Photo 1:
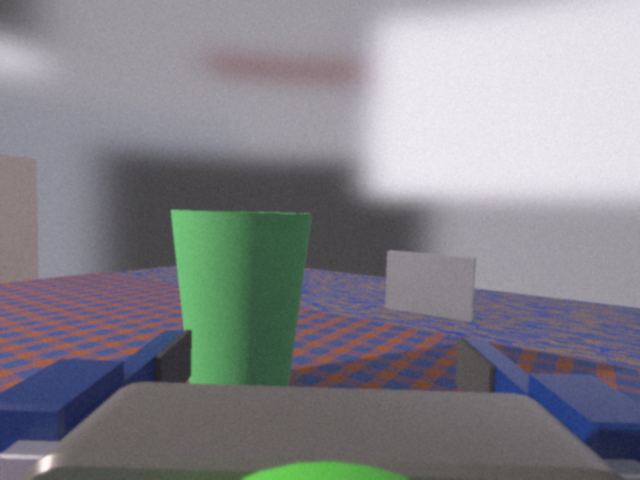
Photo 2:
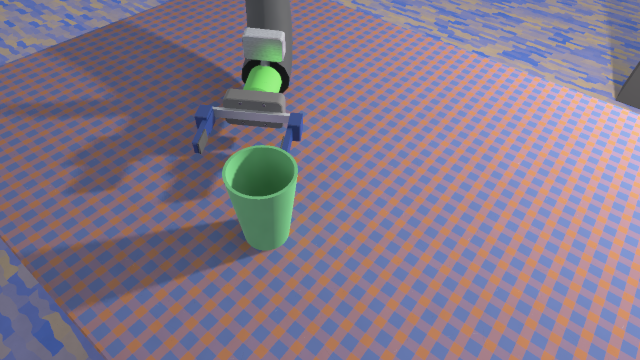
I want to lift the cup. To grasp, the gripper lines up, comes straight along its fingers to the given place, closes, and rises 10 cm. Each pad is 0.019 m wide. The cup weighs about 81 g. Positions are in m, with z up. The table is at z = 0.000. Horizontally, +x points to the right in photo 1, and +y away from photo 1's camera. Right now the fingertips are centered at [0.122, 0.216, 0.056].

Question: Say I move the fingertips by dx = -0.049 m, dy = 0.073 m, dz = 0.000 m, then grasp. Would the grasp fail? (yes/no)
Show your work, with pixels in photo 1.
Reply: Open fingertips: [146, 307] and [330, 313]
Their height above the table: 0.055 m
Way in: clear.
The fingers overlap it by 0.027 m from their tips.
Width at the pads: 0.066 m
Once gripped, the pads press on it about 10° from head-on.
Weight: about 81 g
Center of mass: [242, 309]
The pads can hold that.
Answer: no
